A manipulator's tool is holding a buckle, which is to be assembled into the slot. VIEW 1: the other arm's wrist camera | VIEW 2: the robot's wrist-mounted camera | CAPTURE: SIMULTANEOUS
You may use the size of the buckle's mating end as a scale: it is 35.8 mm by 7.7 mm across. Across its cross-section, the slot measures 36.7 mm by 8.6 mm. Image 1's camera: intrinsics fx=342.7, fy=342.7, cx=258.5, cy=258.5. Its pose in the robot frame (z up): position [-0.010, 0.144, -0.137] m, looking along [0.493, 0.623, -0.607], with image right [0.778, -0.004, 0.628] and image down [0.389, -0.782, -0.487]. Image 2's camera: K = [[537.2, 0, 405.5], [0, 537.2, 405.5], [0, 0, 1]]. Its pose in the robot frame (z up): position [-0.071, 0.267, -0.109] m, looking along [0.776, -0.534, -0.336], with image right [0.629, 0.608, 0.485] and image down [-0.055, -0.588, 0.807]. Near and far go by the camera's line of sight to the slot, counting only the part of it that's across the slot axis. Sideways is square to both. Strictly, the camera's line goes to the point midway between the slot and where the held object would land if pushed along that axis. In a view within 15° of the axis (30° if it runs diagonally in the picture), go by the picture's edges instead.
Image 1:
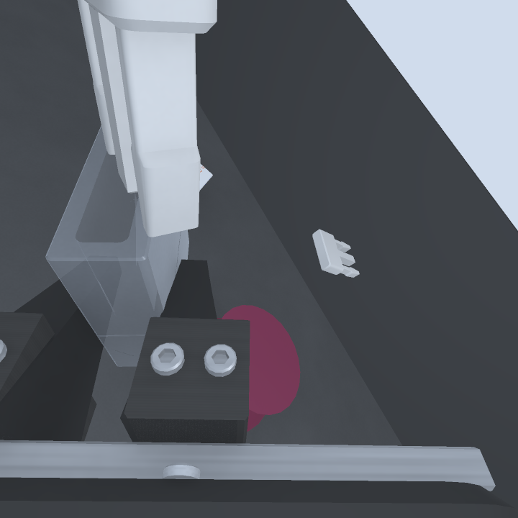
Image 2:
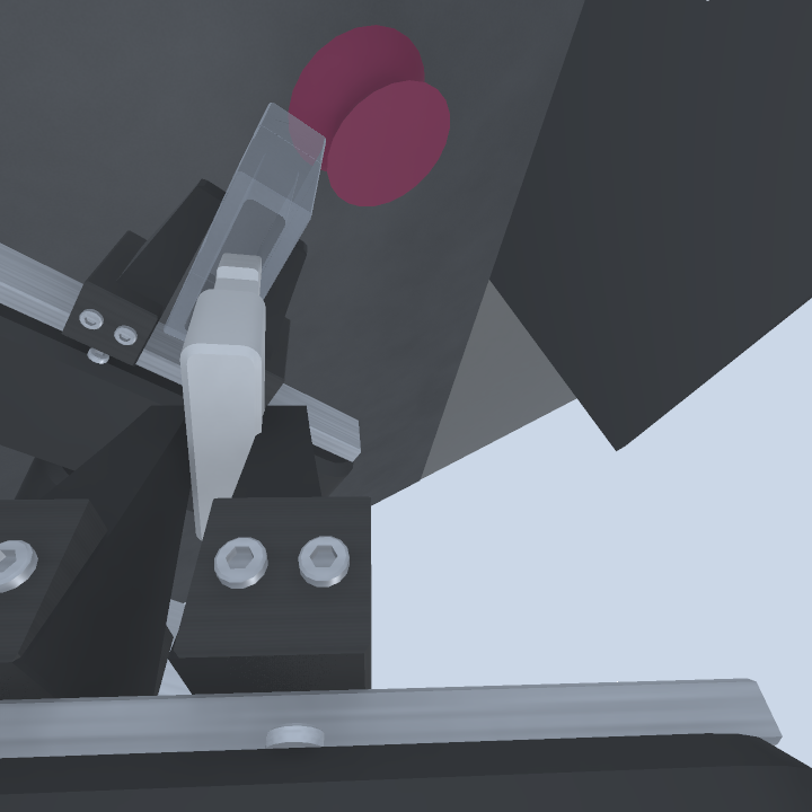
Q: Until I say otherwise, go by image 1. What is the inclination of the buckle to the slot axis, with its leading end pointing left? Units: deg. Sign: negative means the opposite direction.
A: 6
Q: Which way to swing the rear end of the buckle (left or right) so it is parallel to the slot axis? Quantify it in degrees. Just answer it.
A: Left, 6 deg
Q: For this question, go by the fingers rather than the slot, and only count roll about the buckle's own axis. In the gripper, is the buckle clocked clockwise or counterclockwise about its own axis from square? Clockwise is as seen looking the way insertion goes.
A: Clockwise
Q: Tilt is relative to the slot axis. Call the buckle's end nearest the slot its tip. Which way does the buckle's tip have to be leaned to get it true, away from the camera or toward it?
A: Away
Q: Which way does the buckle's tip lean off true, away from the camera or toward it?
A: Toward
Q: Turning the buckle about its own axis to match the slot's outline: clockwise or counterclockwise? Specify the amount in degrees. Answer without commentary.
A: Clockwise, 25 deg
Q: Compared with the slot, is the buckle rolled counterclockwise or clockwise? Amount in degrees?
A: Counterclockwise, 25 deg
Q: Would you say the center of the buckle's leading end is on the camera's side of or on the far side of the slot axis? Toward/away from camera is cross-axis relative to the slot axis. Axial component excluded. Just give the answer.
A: Camera's side
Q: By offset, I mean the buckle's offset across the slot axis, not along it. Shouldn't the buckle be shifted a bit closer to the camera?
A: No
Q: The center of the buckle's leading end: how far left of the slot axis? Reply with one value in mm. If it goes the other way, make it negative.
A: -3.7
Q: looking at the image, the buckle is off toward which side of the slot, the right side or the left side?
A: the right side
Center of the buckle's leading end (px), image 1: x=146, y=181
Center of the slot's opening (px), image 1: x=121, y=172
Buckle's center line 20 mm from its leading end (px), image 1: x=129, y=52
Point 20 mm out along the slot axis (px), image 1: x=90, y=64
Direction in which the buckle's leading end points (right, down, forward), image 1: [-0.10, 0.76, 0.65]
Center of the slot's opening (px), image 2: x=231, y=278
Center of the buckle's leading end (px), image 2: x=243, y=325
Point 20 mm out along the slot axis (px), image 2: x=210, y=335
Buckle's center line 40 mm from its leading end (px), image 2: x=227, y=441
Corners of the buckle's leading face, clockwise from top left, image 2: x=222, y=252, x=261, y=256, x=260, y=387, x=227, y=386
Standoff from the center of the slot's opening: 3.7 mm
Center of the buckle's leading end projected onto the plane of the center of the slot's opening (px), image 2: x=246, y=315
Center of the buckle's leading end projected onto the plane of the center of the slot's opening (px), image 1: x=149, y=197
